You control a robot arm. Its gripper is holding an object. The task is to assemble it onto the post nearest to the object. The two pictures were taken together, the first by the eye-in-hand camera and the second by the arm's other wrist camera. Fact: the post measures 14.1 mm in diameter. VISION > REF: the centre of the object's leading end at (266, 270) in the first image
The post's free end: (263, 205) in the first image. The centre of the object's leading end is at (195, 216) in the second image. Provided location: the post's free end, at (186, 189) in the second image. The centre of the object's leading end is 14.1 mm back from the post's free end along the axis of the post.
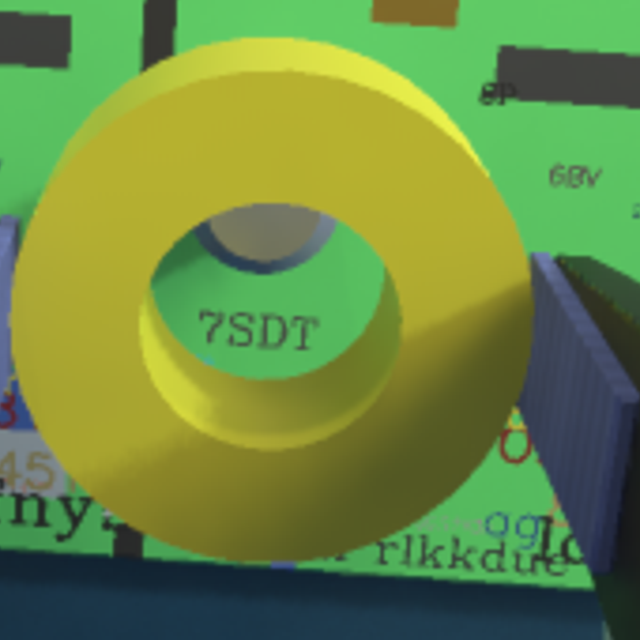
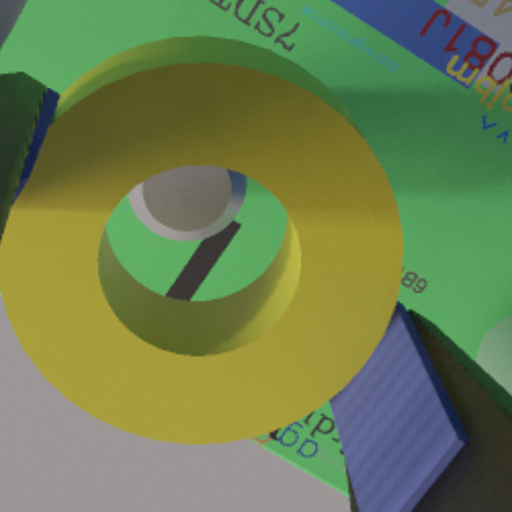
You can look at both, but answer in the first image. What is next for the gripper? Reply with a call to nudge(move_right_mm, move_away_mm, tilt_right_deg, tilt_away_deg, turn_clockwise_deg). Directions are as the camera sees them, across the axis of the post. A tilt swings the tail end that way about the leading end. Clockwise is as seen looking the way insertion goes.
nudge(0.2, -1.5, 0, 0, 0)
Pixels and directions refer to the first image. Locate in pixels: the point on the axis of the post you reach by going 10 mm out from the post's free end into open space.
(266, 238)
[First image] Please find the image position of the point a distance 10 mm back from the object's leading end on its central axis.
(269, 310)
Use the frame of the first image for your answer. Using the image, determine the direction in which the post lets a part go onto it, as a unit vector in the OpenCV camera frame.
[0.02, -0.30, 0.95]
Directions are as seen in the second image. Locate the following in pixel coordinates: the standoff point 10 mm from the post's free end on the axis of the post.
(187, 215)
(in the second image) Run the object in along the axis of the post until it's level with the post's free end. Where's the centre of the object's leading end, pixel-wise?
(193, 178)
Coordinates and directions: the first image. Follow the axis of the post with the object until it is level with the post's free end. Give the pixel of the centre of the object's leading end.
(263, 222)
